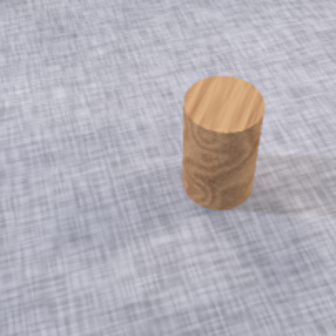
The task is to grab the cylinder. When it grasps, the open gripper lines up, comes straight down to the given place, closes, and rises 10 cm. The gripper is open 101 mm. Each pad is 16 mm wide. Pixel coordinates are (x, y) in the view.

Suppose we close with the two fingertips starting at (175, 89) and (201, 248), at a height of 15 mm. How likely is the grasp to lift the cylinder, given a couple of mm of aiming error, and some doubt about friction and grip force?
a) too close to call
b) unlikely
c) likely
a
